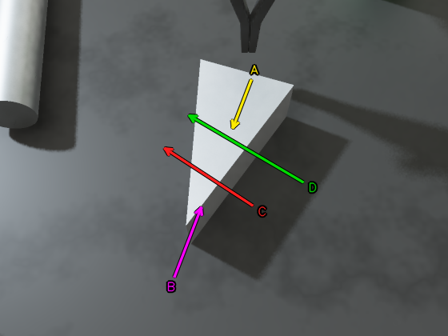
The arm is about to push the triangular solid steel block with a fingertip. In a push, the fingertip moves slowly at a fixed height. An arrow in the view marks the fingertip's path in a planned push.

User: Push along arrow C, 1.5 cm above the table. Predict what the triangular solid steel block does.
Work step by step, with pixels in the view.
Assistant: The push goes from (252, 205) to (165, 148).
In the view, it goes mostly left.
The center of mass is at (228, 132).
The push's line passes below the center of mass.
Pushing left, below the center of mass, turns it clockwise.
Answer: It slides, and turns clockwise by about 50° (seen from above).
